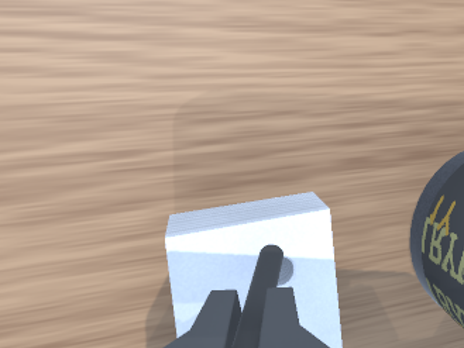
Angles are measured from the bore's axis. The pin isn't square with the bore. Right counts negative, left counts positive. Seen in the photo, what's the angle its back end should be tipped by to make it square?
-20°

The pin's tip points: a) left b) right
b

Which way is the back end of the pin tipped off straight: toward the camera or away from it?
The back end is tipped away from the camera.

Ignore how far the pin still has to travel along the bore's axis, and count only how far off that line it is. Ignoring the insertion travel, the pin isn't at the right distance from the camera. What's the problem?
It's too close to the camera.
